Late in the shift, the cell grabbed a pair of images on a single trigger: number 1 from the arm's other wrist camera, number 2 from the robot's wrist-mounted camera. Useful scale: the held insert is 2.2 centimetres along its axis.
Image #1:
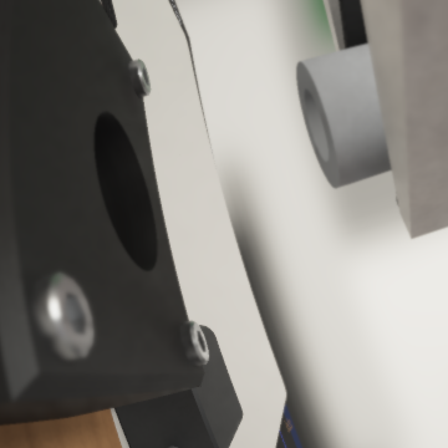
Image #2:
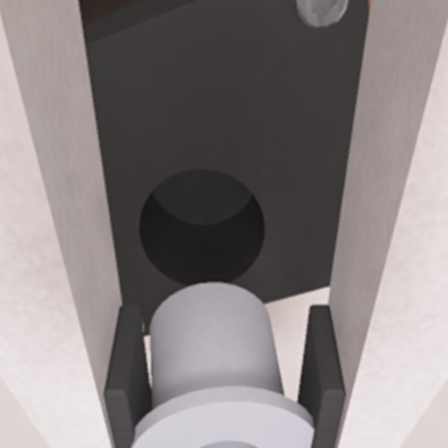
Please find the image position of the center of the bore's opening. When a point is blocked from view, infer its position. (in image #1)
(127,190)
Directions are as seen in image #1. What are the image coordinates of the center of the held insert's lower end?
(315,125)
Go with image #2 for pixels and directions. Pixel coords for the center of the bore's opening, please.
(202,233)
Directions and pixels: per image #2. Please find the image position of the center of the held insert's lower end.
(210,333)
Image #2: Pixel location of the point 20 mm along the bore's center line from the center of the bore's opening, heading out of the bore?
(201,312)
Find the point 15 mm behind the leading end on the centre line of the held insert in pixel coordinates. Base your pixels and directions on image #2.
(220,420)
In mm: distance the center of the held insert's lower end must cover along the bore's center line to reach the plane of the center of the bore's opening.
25 mm
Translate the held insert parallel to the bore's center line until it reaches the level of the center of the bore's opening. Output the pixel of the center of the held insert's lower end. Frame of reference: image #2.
(209,231)
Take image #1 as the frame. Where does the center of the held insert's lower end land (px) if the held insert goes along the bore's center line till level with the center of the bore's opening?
(126,181)
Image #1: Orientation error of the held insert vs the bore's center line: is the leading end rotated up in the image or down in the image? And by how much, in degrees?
Down, 1 degree
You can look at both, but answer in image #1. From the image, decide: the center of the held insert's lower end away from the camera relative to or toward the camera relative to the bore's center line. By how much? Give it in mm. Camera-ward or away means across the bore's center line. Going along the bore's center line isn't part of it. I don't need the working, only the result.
Away, 1 mm
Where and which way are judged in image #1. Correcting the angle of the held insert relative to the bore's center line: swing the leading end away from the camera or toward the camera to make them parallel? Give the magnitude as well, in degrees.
Away, 5 degrees
